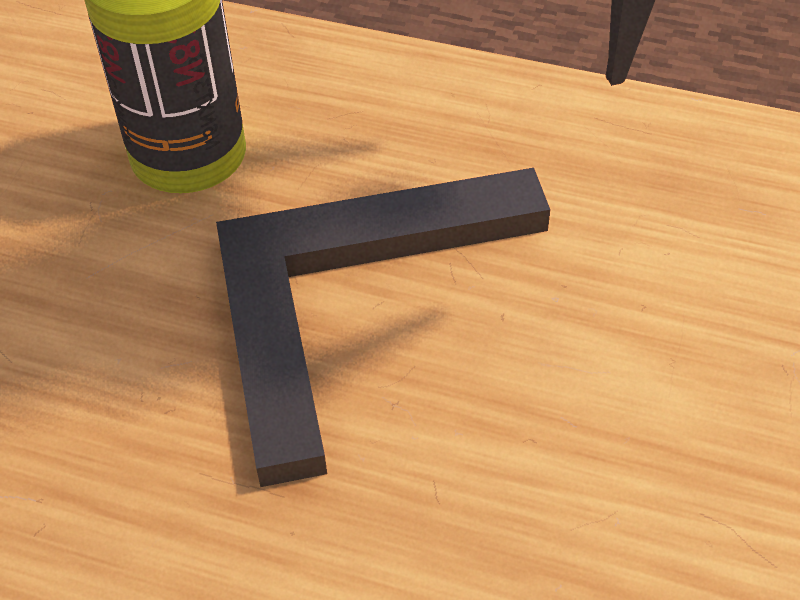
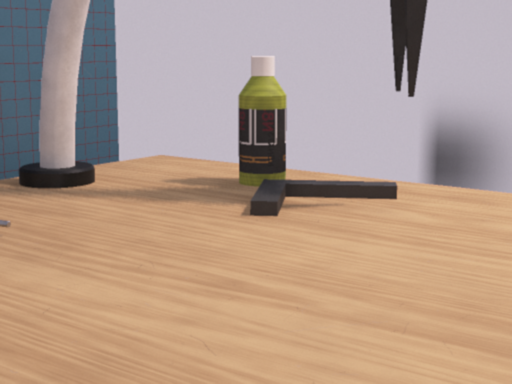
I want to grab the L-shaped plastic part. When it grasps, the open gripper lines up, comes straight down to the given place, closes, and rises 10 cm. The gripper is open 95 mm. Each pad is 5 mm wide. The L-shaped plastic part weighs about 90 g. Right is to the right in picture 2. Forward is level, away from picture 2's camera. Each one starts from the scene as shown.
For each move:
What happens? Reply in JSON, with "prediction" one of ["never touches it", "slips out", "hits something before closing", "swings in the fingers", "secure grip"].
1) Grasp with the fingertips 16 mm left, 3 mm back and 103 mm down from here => {"prediction": "secure grip"}
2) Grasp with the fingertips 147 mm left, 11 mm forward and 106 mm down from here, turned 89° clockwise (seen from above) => {"prediction": "hits something before closing"}
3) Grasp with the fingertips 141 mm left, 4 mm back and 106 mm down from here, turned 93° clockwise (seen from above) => {"prediction": "hits something before closing"}
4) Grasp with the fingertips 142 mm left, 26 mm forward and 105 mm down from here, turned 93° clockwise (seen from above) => {"prediction": "never touches it"}
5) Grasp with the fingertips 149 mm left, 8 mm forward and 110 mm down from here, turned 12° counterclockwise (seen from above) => {"prediction": "hits something before closing"}
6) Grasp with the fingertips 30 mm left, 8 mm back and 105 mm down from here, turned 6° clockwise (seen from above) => {"prediction": "secure grip"}
